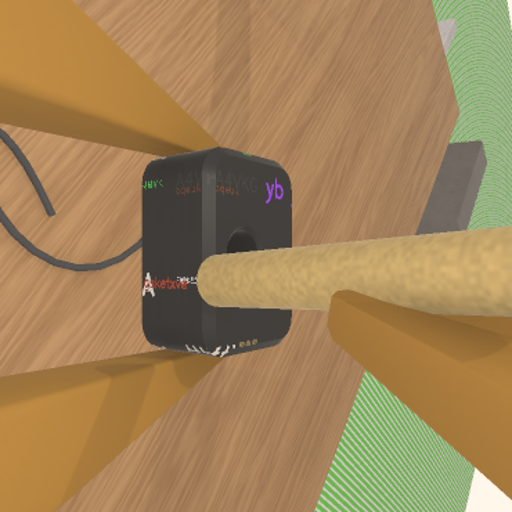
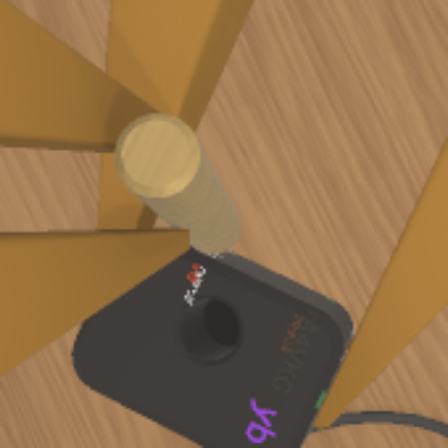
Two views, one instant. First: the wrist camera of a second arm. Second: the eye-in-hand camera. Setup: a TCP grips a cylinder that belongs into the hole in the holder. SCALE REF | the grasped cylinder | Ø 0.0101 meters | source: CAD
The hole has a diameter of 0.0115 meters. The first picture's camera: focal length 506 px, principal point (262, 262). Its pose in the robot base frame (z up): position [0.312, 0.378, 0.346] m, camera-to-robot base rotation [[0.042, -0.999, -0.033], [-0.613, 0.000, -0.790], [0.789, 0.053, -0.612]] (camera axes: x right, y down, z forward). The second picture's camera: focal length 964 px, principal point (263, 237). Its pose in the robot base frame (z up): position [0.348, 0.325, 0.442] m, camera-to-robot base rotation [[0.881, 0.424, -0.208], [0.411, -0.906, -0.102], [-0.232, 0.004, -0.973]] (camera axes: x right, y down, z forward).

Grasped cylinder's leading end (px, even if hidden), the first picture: (215, 280)
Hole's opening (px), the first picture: (245, 254)
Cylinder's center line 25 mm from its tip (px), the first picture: (308, 277)
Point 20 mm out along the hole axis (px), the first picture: (319, 253)
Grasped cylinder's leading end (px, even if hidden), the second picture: (213, 227)
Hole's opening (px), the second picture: (208, 330)
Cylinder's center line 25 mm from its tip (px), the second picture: (195, 203)
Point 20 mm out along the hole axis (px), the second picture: (178, 345)
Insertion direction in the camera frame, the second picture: [0.19, -0.03, 0.98]
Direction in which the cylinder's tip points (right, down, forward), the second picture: [0.06, 0.13, 0.99]
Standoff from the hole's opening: 8 mm
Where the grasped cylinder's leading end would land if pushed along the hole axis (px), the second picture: (223, 226)
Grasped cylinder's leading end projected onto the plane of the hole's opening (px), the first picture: (187, 279)

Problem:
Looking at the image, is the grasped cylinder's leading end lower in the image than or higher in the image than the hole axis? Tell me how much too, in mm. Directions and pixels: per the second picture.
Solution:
Higher, 19 mm

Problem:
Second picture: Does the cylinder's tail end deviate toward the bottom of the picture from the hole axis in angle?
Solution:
No

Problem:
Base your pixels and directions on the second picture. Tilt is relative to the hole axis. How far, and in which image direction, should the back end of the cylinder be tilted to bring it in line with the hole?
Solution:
7° to the left
